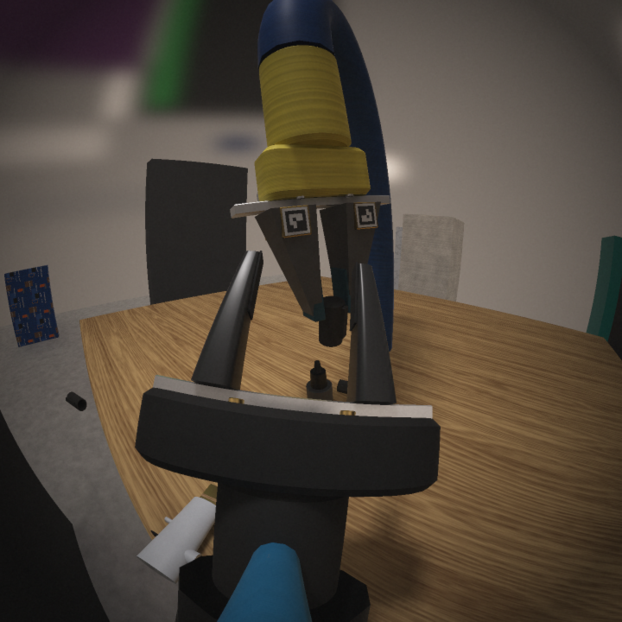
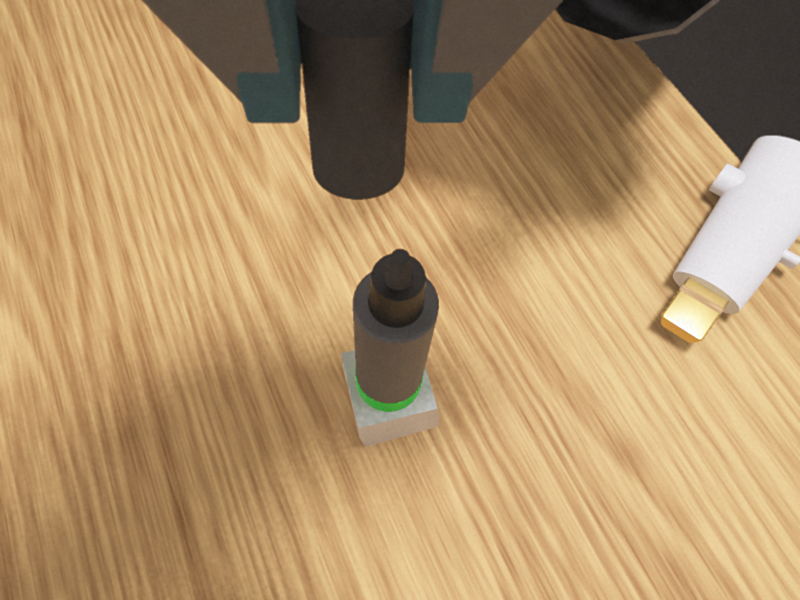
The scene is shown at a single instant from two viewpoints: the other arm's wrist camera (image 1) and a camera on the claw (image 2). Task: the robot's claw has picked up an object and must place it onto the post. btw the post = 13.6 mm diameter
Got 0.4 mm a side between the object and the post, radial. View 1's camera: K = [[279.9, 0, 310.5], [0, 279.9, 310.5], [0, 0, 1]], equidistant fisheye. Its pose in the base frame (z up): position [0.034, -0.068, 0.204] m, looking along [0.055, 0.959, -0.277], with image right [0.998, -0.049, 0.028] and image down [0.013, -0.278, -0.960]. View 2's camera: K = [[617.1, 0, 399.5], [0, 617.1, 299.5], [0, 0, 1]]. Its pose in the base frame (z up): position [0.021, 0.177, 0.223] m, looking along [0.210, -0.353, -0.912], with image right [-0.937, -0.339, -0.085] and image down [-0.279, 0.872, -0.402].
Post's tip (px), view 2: (400, 256)
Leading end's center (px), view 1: (330, 340)
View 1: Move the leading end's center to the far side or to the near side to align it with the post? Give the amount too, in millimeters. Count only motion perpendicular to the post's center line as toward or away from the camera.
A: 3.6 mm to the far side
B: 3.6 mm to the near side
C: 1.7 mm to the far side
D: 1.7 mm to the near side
A
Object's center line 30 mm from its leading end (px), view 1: (332, 303)
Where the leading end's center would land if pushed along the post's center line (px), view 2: (359, 224)
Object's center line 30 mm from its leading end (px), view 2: (354, 13)
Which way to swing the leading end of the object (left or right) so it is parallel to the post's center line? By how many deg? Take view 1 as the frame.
Right, 4 degrees
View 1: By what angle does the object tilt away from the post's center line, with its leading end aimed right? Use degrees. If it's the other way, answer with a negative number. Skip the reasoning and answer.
-4
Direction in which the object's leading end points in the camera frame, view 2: [-0.04, 0.58, 0.81]
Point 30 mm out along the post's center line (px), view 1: (314, 325)
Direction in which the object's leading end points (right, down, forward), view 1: [0.00, 0.87, 0.50]
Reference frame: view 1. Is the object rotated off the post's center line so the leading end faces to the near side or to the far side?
Far side
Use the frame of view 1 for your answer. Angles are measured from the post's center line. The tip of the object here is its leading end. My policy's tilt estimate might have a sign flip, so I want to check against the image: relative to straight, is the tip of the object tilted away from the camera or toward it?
The tip is tilted away from the camera.
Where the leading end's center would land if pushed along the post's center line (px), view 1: (331, 363)
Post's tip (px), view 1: (317, 361)
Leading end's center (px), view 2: (358, 168)
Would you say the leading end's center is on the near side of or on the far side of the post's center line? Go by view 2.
Far side
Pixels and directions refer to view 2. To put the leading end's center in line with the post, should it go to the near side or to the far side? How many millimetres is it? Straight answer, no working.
Near side, 7.6 mm
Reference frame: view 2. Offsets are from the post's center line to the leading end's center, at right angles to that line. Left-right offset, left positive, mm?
8.8 mm
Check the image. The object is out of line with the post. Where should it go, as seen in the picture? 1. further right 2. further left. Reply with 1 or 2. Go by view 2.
1
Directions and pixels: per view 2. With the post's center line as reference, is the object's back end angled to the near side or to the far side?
Far side
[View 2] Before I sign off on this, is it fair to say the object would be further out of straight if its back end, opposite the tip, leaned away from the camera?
Yes
